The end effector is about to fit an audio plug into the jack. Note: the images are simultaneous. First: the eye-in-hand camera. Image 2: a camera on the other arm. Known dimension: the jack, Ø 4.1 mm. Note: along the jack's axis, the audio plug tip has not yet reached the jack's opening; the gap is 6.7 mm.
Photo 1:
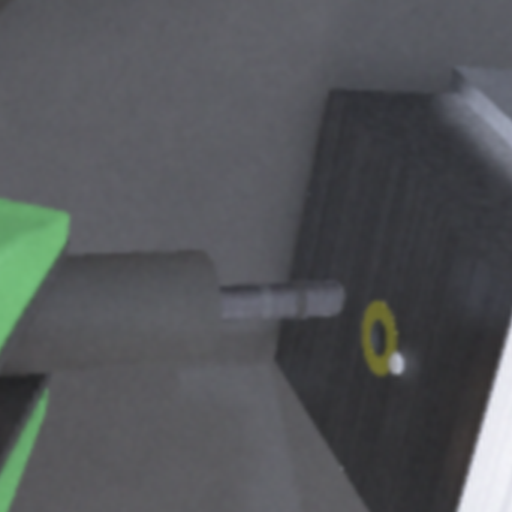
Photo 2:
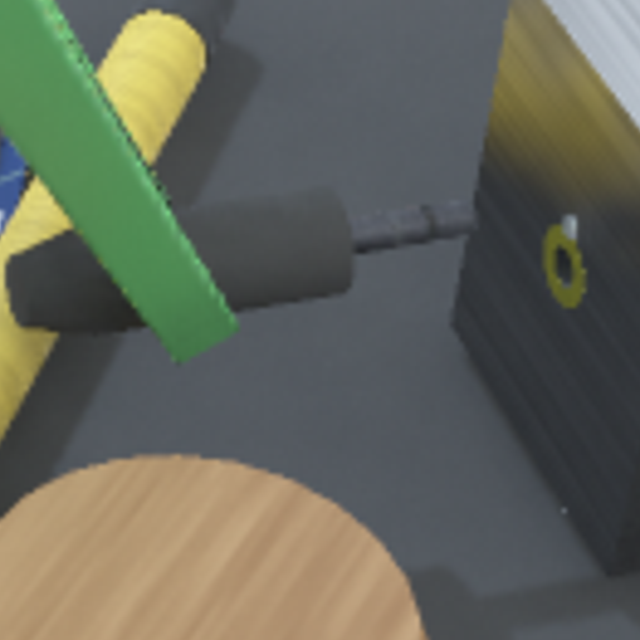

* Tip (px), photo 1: (339, 297)
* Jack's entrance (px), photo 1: (379, 338)
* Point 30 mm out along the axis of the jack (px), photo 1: (87, 360)
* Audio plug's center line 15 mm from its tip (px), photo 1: (191, 305)
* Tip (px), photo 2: (470, 217)
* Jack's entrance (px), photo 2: (563, 266)
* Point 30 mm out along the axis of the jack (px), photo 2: (264, 317)
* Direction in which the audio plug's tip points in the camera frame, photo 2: [0.97, -0.15, 0.19]
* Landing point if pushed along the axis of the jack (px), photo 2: (536, 206)
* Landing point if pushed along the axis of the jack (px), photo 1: (399, 294)
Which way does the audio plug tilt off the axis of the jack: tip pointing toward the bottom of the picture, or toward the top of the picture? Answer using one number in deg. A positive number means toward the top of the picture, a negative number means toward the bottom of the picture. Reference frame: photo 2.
0
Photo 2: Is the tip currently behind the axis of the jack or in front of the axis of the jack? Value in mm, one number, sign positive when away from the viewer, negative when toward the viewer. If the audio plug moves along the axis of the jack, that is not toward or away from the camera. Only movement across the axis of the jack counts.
3.5
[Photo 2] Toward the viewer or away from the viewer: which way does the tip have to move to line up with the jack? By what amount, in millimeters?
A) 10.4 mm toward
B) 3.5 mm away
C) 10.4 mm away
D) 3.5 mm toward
D
